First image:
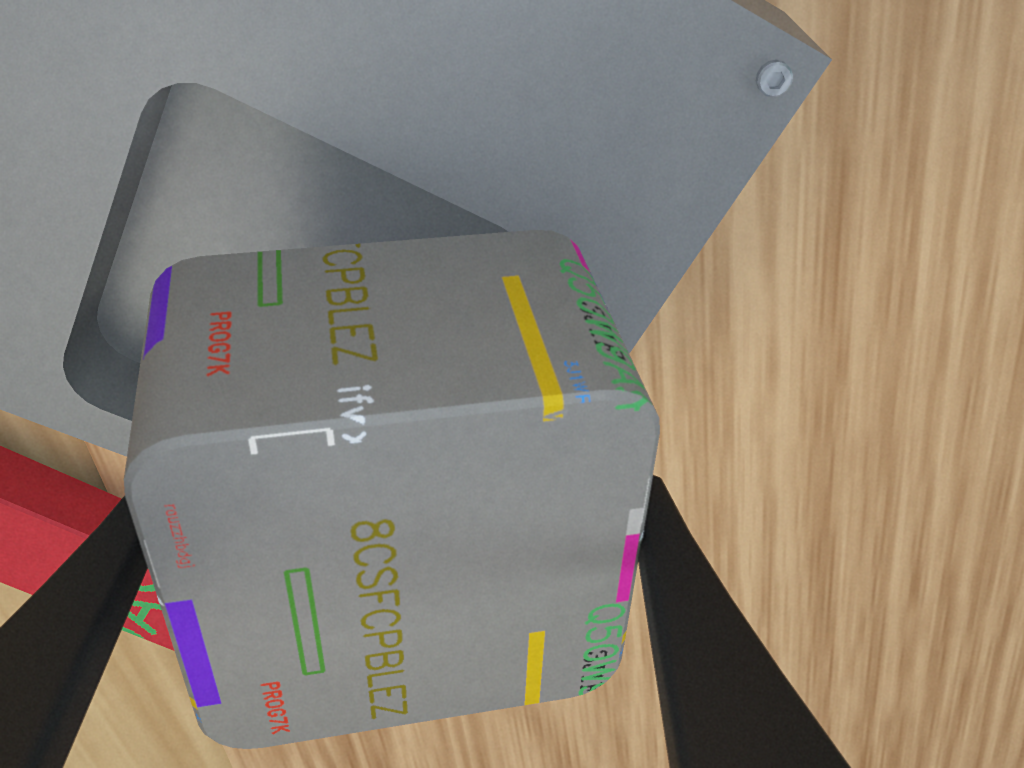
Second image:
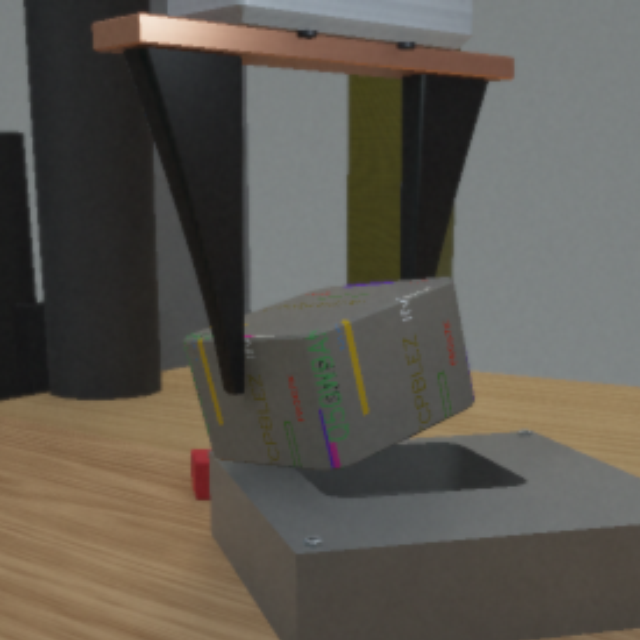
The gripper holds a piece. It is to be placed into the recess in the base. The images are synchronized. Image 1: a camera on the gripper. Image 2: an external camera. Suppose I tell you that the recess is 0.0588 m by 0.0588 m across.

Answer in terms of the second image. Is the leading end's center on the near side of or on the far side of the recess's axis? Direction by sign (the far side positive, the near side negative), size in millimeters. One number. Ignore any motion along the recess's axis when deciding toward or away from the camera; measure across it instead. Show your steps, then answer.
The second image: leading end at [343, 430], recess at [398, 467]
The first image: leading end at [384, 407], recess at [289, 323]
Let g be the gap along the axis, d the offset away from the second image's camera, and s the offset to the right in the second image
s ≈ -16.1 mm
In the second image it looks 10.1 mm out along the axis: 0.97 g + 0.23 d + 0.01 s = 10.1
In the first image it looks 6.8 mm out along the axis: 0.53 g + 0.79 d - 0.31 s = 6.8
Solving: g = 11.9 mm, d = -5.7 mm
Answer: -5.7
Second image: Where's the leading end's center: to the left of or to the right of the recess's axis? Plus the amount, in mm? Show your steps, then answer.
Leading end at [343, 430], recess at [398, 467]
Gap along the axis ≈ 11.9 mm
Pushed straight in, it lands at [342, 471]
Its miss has a component of 56.0 px left
Scale that way ≈ 3.47 px/mm
Offset = 56.0 / 3.47 = 16.1 mm
Answer: 16.1 mm left
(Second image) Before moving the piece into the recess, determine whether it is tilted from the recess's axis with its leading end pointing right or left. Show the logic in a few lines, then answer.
Leading end at [343, 430]
30 mm back along its center line: [319, 326]
If it were straight, that would be at [343, 323]
The difference has a component of 23.7 px left
At about 3.65 px/mm, that's 23.7 / 3.65 = 6.5 mm
Its tail end leans asin(6.5 / 30) = 13° that way, so its leading end points right
Answer: Right
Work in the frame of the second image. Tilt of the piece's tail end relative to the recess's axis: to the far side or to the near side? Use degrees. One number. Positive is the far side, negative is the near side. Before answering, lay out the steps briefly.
If it were straight, the piece would be seen about 78° from end-on
It's seen about 75° from end-on
Its tail end leans 78 - 75 = 3° to the near side, so its leading end points to the far side
Answer: -3
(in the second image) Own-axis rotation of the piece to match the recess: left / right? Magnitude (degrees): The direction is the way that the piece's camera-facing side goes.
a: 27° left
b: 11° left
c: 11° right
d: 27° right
a
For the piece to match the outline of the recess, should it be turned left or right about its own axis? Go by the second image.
Left
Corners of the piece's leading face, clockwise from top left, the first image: [147, 262], [581, 228], [557, 514], [219, 557]
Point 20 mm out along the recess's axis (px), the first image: [261, 395]
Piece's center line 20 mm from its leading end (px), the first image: [399, 505]
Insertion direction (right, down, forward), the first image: [0.00, -0.55, 0.84]
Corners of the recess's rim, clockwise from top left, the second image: [276, 452], [454, 440], [536, 484], [329, 500]
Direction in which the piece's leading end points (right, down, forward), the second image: [0.22, 0.91, 0.35]
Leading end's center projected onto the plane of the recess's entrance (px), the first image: [392, 365]
